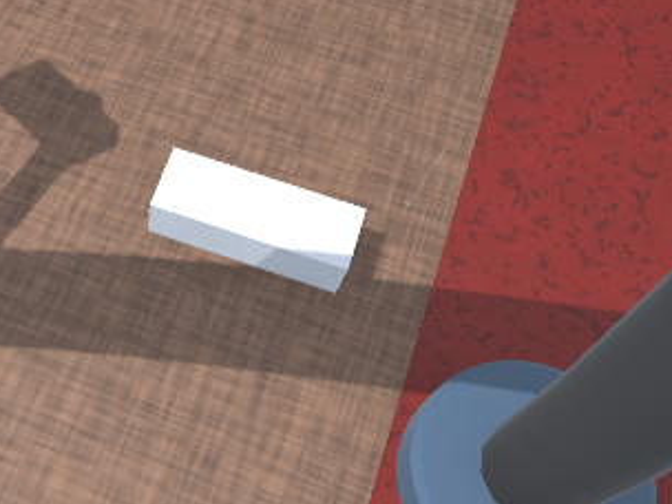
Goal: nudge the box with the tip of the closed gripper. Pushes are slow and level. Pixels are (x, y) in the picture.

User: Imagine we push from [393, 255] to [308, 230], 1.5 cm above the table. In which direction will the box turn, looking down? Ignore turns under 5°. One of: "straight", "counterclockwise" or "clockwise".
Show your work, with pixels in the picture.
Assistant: In the picture, it goes mostly left.
The center of mass is at [254, 220]. Projected to the push's height, it's at [255, 215].
The push's line passes through the center of mass.
Pushing left, through the center of mass, slides it with almost no turn.
Answer: straight
